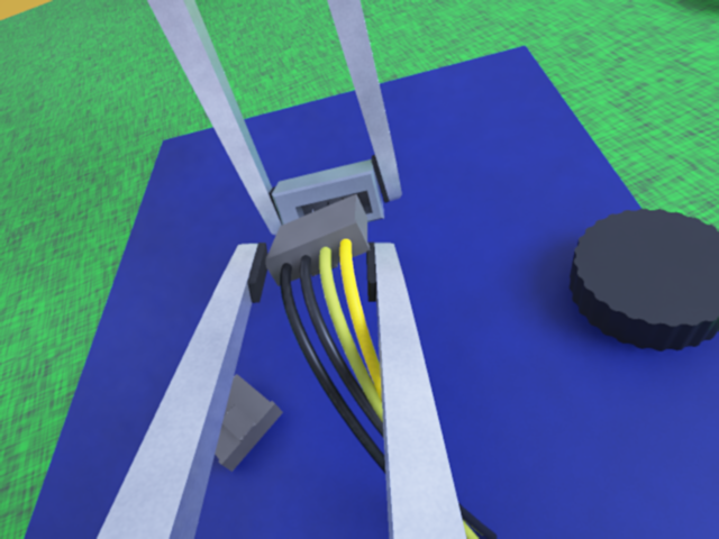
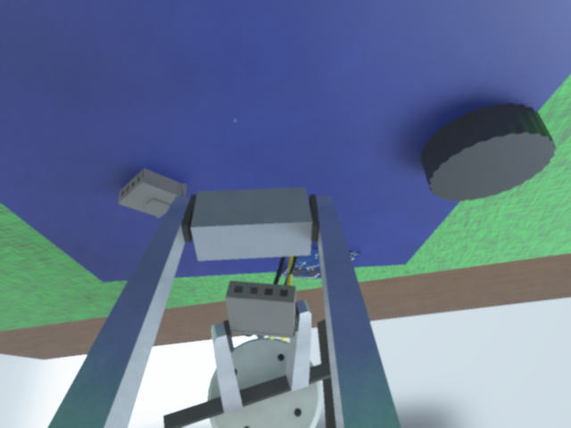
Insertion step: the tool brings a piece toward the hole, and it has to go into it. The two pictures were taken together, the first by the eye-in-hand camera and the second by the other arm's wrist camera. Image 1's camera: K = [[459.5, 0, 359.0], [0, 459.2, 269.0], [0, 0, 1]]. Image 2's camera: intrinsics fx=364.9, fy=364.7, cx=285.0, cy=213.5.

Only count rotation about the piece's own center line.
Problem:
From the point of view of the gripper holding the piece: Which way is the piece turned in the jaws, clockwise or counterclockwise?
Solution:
counterclockwise
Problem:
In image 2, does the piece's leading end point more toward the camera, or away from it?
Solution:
toward
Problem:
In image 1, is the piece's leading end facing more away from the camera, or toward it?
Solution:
away
